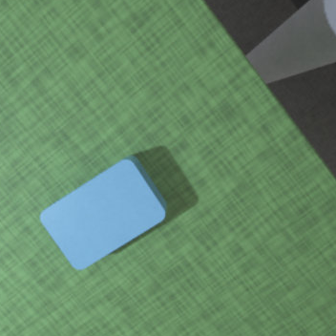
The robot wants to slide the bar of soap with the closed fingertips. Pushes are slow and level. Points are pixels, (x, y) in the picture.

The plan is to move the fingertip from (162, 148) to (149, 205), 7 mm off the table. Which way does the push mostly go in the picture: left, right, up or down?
down

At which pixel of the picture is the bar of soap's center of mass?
(105, 211)

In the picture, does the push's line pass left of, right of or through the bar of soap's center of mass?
Right of it

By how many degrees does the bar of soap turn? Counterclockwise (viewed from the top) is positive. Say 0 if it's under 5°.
-22
